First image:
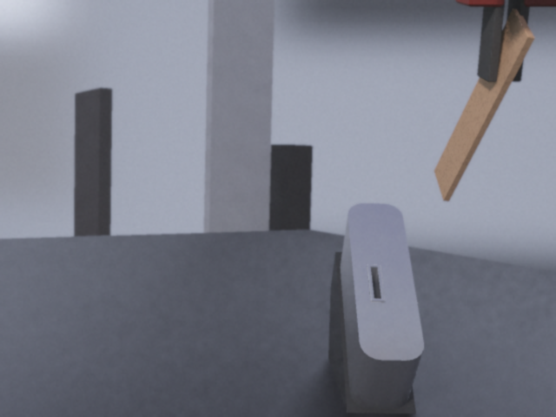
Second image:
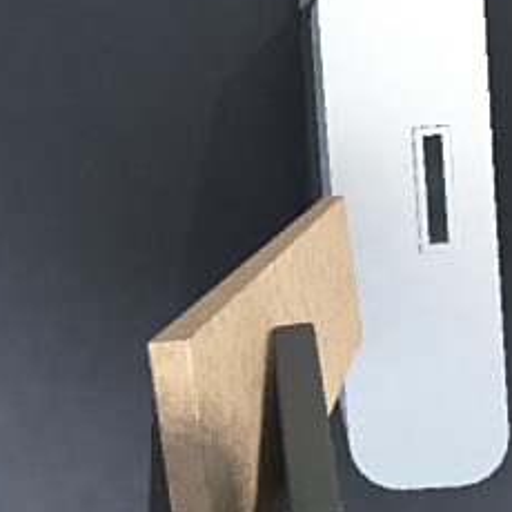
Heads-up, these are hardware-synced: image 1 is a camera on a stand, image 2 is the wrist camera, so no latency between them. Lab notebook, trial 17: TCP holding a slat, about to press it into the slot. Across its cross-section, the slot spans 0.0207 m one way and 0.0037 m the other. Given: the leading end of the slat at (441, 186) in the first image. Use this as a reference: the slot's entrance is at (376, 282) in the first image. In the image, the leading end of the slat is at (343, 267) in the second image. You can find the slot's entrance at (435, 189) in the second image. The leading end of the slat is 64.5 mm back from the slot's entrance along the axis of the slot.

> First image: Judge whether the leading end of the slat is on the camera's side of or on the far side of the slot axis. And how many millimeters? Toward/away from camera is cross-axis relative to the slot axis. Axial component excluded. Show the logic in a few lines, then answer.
Tip at (441, 186), slot at (376, 282)
Gap along the axis ≈ 64.5 mm
Pushed straight in, it lands at (417, 277)
Its miss has a component of 14.5 px away from the camera
Scale that way ≈ 1.48 px/mm
Offset = 14.5 / 1.48 = 9.8 mm
Final answer: Far side, 9.8 mm
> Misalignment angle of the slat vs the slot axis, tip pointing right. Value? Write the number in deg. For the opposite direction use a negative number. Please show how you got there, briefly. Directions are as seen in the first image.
Tip at (441, 186)
50 mm back along its center line: (485, 98)
If it were straight, that would be at (464, 96)
The difference has a component of 21.2 px right
At about 2.51 px/mm, that's 21.2 / 2.51 = 8.4 mm
Its tail end leans asin(8.4 / 50) = 10° that way, so its tip points left
Final answer: -10
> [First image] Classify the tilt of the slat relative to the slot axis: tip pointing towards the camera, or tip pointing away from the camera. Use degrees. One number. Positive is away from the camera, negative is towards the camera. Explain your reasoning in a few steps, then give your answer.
Tip at (441, 186)
50 mm back along its center line: (485, 98)
If it were straight, that would be at (464, 96)
The difference has a component of 4.4 px away from the camera
At about 1.42 px/mm, that's 4.4 / 1.42 = 3.1 mm
Its tail end leans asin(3.1 / 50) = 4° that way, so its tip points towards the camera
Final answer: -4
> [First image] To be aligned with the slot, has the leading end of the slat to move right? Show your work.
Tip at (441, 186), slot at (376, 282)
Gap along the axis ≈ 64.5 mm
Pushed straight in, it lands at (417, 277)
Its miss has a component of 39.3 px right
Scale that way ≈ 1.98 px/mm
Offset = 39.3 / 1.98 = 19.8 mm
Final answer: No
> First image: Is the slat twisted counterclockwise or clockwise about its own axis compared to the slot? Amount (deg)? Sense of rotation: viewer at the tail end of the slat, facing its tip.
Counterclockwise, 4°
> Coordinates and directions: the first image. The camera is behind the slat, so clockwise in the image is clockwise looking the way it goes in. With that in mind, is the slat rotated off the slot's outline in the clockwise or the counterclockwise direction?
It's rotated off in the counterclockwise direction.
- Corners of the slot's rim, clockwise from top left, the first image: (370, 266), (377, 266), (381, 298), (374, 298)
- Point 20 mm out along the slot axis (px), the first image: (381, 256)
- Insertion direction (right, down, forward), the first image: [-0.04, 0.70, 0.71]
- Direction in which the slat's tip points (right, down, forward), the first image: [-0.22, 0.70, 0.68]
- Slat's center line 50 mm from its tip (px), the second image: (281, 357)
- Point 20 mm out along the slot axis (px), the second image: (452, 198)
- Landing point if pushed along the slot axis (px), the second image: (323, 217)
